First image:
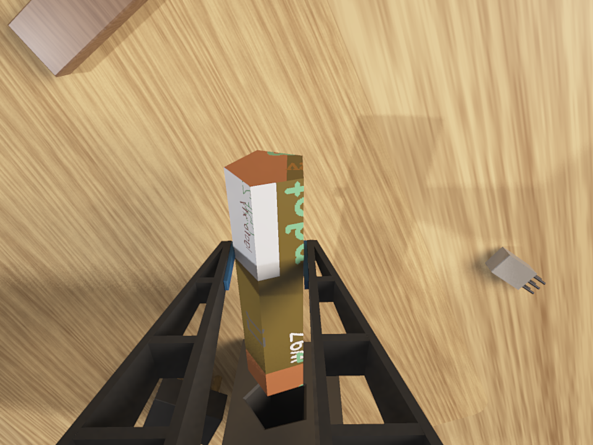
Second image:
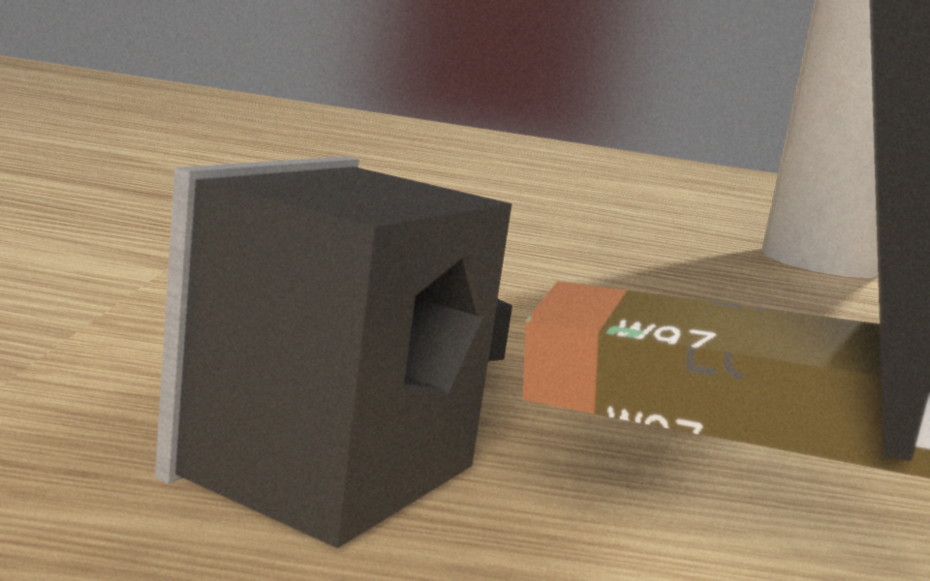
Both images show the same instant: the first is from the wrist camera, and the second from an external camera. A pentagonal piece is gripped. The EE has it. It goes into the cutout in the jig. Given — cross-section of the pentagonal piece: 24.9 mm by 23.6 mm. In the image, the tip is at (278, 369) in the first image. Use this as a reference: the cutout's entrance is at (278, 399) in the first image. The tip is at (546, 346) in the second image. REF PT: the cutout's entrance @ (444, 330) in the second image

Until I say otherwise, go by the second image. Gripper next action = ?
Swing the pentagonal piece's back end 7 deg down in the image, pivoting on its tip. Turn it 2 deg clockwise, as seen from its back end. Move the pentagonal piece 3 mm down in the image. Then push it straight in.
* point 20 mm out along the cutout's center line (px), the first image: (278, 369)
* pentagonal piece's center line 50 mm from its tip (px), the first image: (273, 284)
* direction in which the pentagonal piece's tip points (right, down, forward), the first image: [0.01, 0.83, 0.56]
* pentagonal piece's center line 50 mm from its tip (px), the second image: (813, 390)
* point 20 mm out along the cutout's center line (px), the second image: (530, 356)
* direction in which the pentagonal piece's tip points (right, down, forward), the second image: [-0.88, -0.13, 0.46]
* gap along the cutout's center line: 23 mm
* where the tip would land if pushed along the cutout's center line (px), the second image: (446, 316)
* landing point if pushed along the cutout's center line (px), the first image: (277, 405)
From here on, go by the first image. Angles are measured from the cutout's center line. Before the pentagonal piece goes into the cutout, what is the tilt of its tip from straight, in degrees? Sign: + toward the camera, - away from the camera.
-7°
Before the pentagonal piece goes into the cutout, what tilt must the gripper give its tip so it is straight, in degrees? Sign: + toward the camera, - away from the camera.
+7°
